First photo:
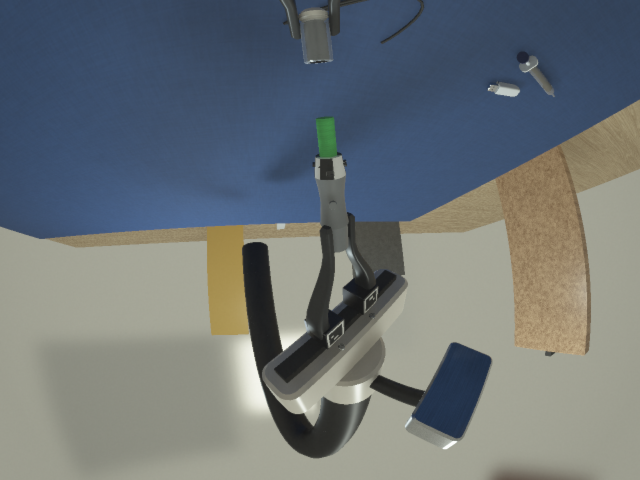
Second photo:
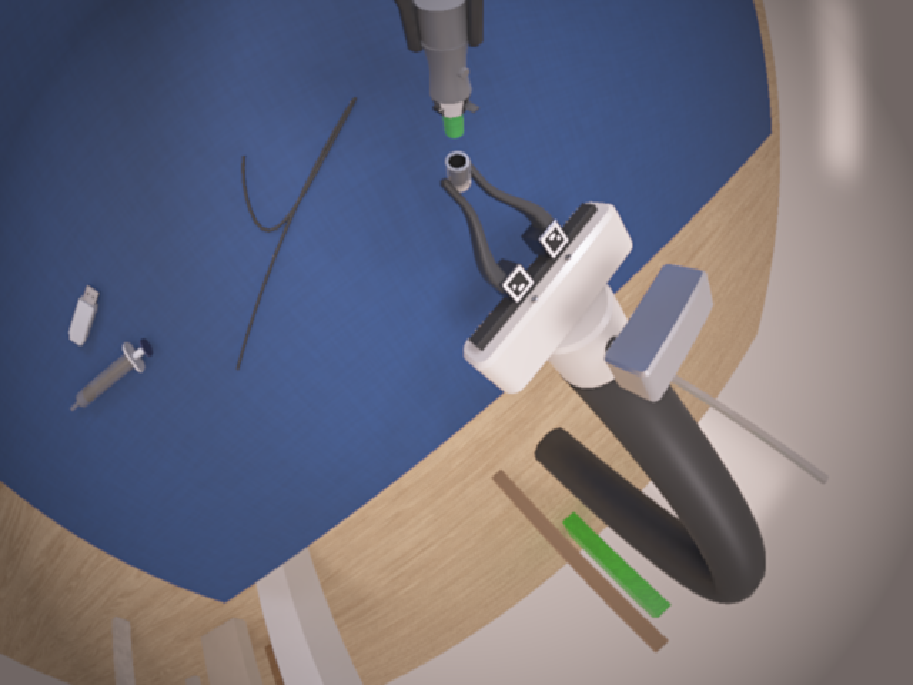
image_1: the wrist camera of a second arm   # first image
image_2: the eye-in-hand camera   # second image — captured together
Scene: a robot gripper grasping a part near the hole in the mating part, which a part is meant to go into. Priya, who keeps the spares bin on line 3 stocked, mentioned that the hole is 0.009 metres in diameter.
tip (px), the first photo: (324, 117)
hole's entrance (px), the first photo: (318, 61)
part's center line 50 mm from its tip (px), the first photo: (334, 217)
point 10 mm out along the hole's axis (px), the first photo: (321, 84)
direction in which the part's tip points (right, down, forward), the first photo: [-0.10, -0.81, -0.58]
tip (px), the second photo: (454, 131)
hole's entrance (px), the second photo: (457, 161)
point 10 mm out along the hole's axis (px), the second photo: (456, 149)
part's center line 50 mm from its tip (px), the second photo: (445, 42)
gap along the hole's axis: 25 mm
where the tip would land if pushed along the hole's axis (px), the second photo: (457, 161)
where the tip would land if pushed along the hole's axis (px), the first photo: (318, 61)
